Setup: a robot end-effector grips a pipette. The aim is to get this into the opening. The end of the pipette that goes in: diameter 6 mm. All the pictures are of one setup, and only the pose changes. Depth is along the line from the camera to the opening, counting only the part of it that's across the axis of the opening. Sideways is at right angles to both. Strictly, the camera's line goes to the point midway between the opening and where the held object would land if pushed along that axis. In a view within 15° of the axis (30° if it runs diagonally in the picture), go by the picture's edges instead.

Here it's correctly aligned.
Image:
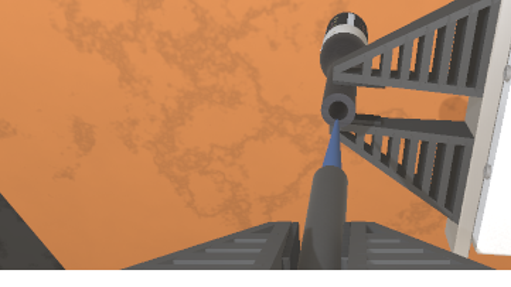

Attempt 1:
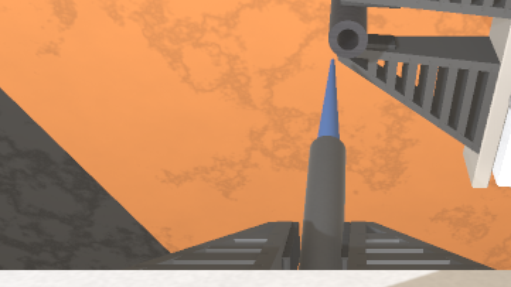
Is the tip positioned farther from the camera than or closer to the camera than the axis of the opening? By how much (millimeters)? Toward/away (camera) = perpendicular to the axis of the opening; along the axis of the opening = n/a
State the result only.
Farther, 7 mm
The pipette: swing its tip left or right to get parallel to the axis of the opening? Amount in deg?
Right, 0.2°
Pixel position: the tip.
(332, 60)

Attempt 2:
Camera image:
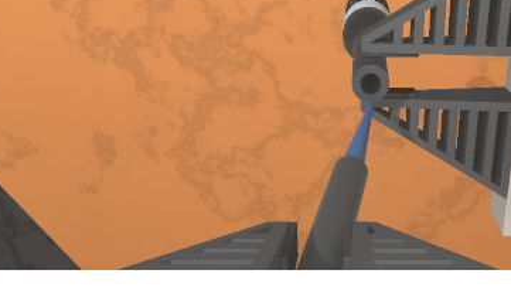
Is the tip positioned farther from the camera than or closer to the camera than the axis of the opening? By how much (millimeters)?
Farther, 6 mm
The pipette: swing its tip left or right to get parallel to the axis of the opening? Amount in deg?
Left, 7.3°
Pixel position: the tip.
(372, 102)

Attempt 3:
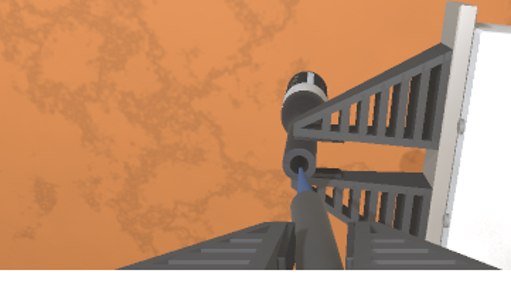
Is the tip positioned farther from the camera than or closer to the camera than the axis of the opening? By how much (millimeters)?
Closer, 2 mm
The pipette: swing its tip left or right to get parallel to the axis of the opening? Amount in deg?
Right, 3.2°
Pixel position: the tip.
(300, 169)

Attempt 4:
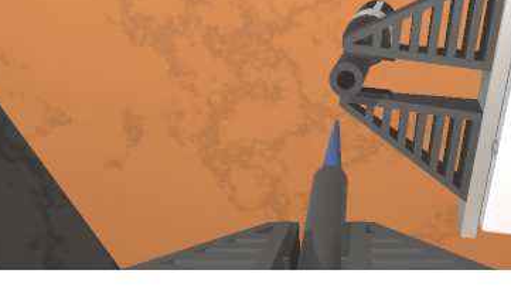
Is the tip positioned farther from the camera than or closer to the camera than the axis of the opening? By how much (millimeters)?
Farther, 8 mm
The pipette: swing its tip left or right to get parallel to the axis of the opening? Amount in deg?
Right, 5.6°
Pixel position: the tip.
(337, 121)

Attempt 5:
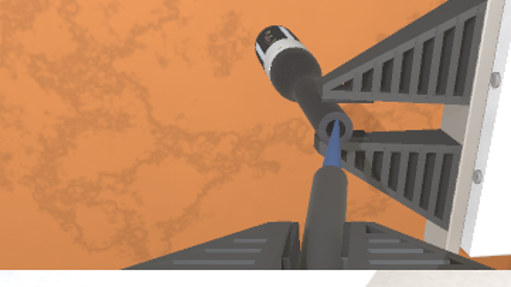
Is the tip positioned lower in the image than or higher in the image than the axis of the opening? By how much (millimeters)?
Higher, 3 mm
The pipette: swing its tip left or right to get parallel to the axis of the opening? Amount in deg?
Left, 14.9°
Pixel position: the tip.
(337, 121)

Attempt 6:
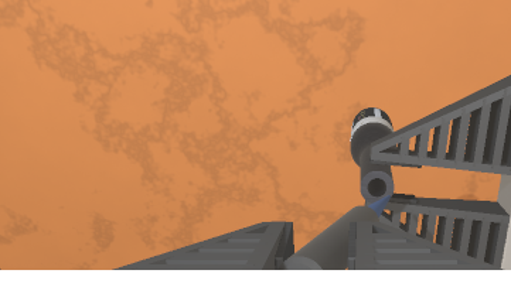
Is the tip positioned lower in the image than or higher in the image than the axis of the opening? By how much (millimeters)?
Lower, 1 mm
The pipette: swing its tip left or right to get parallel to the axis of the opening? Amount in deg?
Left, 10.1°
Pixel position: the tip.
(388, 197)

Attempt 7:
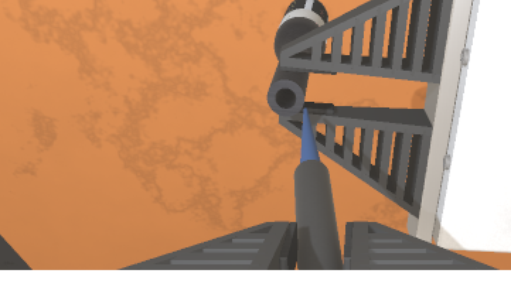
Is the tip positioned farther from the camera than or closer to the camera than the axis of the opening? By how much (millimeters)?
Farther, 2 mm
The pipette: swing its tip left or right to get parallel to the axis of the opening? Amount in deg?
Right, 5.0°
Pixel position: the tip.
(305, 109)
